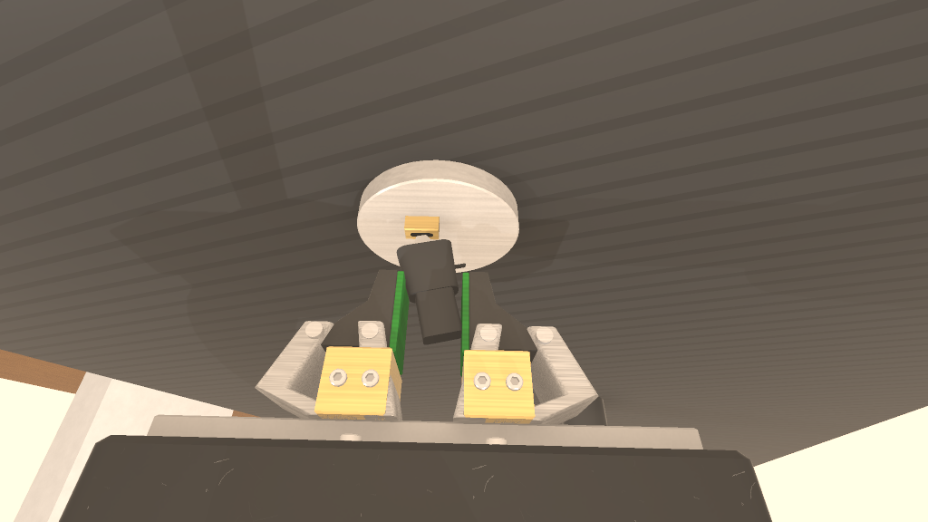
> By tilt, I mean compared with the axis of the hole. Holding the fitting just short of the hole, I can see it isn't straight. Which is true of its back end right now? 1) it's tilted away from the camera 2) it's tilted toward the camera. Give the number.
2

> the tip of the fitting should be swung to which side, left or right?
right

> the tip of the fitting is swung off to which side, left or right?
left
